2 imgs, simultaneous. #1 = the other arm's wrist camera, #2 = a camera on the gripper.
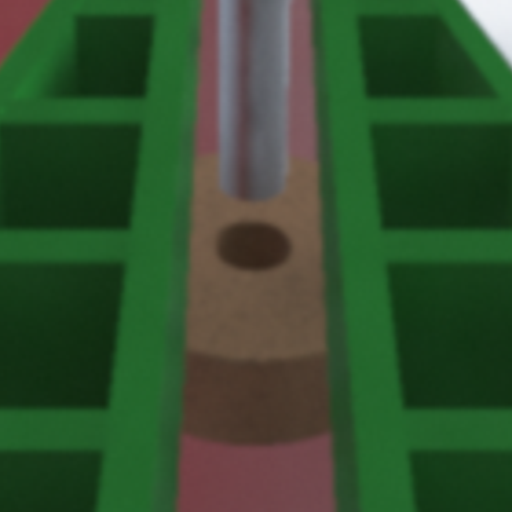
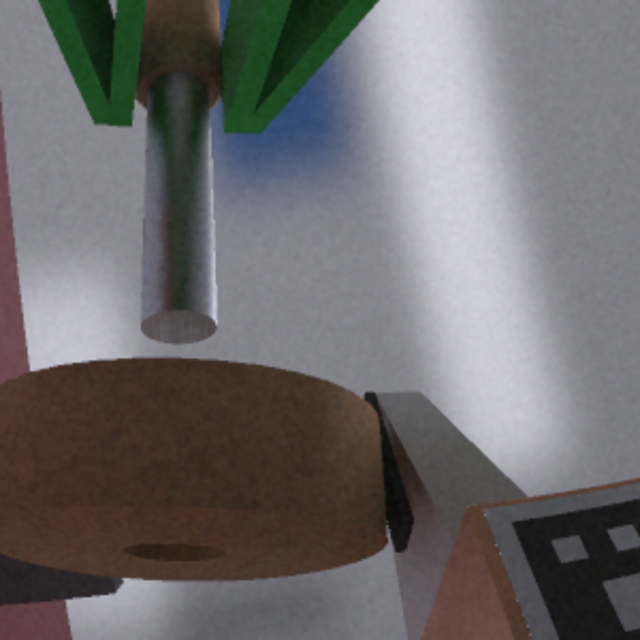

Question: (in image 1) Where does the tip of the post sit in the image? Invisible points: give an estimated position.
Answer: (252,181)
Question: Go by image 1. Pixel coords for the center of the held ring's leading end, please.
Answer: (253,245)
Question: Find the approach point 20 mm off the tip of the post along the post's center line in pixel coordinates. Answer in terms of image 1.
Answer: (250,333)
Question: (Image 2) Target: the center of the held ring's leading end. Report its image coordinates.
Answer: (178,434)
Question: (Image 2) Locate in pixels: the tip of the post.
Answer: (178,327)
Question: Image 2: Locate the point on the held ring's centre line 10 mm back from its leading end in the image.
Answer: (174,541)
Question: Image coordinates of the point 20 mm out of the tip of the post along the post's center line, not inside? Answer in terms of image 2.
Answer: (179,538)
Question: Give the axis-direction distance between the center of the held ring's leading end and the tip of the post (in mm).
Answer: 9.8
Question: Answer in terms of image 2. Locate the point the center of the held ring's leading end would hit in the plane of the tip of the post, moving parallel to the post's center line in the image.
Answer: (178,338)
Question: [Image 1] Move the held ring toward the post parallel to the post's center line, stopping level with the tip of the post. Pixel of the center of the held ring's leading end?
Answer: (253,169)
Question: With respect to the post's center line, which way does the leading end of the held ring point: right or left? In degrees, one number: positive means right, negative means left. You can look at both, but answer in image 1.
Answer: 2
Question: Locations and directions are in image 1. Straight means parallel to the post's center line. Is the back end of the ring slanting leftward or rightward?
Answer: It slants leftward.
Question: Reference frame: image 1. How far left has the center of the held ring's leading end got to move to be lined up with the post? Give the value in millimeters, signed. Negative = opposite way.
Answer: 0.1
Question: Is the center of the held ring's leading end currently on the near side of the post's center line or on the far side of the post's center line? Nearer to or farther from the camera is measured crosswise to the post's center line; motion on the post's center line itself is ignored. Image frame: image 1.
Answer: far side
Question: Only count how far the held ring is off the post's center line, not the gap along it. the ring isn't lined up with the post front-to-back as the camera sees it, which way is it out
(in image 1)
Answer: back, away from the camera
